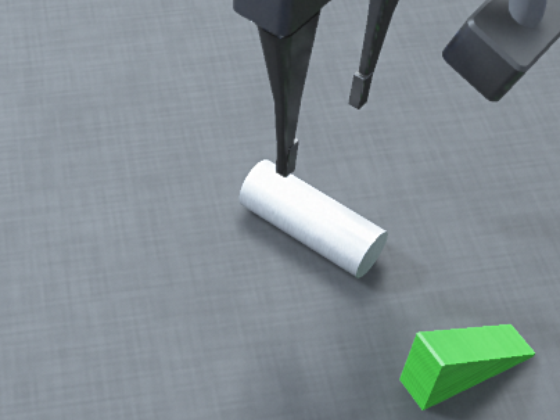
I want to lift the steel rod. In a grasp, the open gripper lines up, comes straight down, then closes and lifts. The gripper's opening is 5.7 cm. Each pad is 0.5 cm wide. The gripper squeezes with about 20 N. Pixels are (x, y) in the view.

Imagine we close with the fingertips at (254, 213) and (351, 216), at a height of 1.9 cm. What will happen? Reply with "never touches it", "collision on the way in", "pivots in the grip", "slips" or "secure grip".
collision on the way in
